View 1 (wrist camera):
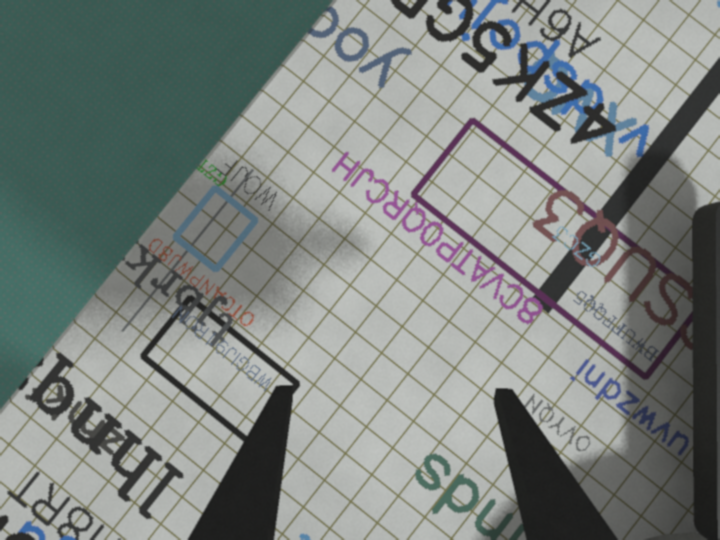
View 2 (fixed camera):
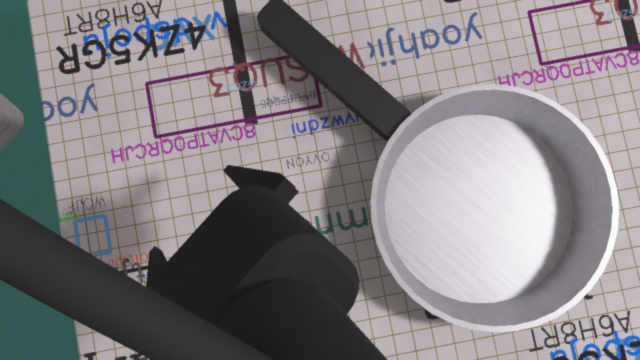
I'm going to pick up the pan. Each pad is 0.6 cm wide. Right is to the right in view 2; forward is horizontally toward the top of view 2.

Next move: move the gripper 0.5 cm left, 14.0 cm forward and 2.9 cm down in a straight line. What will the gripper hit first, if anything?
Nothing
